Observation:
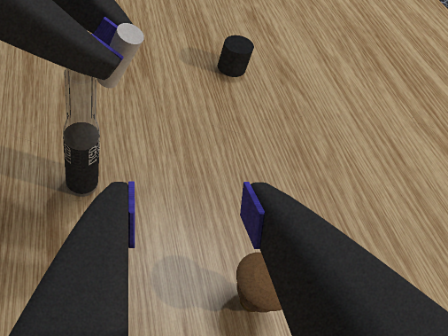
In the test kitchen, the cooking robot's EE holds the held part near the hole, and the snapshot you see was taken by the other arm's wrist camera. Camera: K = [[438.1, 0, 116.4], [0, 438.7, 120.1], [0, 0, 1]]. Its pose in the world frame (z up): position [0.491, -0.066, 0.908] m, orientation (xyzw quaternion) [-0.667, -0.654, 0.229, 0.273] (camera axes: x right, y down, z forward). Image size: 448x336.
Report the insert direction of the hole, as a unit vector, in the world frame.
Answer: [0.00, 0.00, -1.00]
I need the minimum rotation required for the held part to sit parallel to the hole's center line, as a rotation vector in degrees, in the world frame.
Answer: [17, -6, 0]
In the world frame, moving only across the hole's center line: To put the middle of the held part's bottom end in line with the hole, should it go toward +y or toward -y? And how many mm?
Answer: -y, 14.5 mm
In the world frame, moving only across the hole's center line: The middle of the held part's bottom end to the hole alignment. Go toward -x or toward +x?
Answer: -x
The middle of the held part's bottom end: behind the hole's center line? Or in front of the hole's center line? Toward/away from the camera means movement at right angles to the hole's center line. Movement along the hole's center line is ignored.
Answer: In front
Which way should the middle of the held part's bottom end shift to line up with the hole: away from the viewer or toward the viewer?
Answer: Away
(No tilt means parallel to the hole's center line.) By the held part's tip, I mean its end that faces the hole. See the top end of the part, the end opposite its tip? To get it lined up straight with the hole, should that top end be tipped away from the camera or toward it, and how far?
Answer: Away from the camera, 5.6 degrees.
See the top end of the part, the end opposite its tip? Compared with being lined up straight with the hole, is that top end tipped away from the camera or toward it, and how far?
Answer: Toward the camera, 5.6 degrees.
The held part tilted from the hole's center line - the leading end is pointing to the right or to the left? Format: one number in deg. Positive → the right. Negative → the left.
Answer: -16.7
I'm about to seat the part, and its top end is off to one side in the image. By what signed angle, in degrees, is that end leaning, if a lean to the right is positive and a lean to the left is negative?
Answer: 16.7°
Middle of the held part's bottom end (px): [107, 79]
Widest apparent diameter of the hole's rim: 24 px
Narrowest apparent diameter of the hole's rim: 16 px
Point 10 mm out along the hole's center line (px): [80, 59]
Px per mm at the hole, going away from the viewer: 1.2
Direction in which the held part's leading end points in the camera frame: [-0.34, 0.56, 0.76]
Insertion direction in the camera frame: [-0.05, 0.66, 0.75]
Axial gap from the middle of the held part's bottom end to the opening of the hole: 2.0 mm
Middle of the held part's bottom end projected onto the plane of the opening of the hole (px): [107, 82]
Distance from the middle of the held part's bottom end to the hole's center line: 16.1 mm
